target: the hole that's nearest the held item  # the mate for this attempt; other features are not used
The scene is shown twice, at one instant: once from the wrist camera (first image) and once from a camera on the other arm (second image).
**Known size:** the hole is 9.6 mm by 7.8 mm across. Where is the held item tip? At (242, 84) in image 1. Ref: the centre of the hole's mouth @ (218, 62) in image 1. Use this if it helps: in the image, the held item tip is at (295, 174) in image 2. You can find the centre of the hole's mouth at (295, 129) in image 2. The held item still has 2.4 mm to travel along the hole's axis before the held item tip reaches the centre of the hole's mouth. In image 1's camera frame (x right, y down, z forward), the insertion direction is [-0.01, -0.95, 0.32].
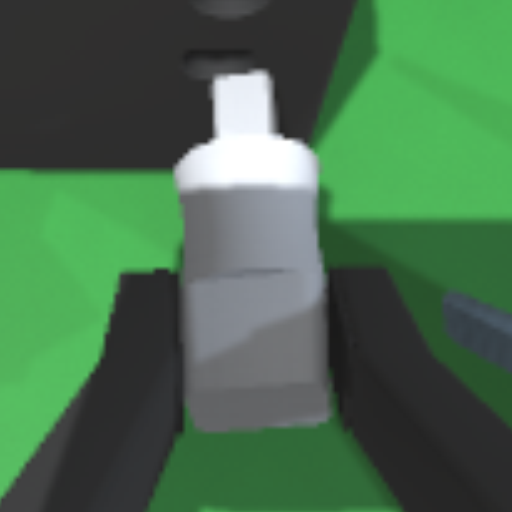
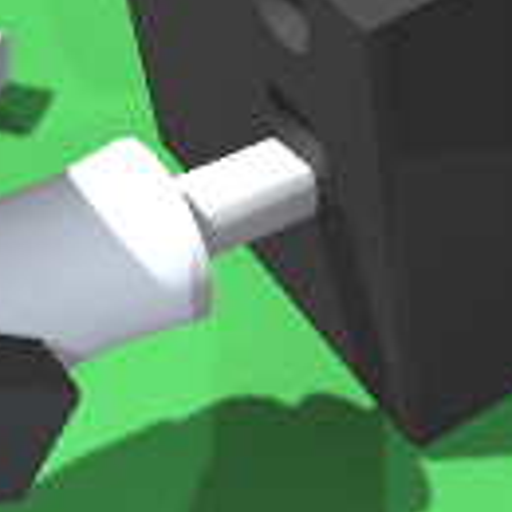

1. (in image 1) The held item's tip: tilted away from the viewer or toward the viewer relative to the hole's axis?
away
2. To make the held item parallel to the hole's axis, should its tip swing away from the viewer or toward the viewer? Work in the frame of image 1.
toward
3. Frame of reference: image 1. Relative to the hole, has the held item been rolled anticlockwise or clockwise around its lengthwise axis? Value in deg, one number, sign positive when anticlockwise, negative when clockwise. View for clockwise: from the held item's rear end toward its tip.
13
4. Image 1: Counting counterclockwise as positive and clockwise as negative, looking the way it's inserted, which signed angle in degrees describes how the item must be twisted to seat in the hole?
-13°
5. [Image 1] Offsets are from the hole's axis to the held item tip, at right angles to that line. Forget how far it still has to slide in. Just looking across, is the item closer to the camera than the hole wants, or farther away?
farther away
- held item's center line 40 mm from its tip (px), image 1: (255, 347)
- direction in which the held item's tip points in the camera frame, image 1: [-0.01, -0.90, 0.44]
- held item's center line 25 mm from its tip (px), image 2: (53, 274)
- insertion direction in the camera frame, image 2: [0.82, -0.46, 0.35]
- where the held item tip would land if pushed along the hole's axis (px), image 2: (316, 162)
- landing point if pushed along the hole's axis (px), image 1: (242, 68)
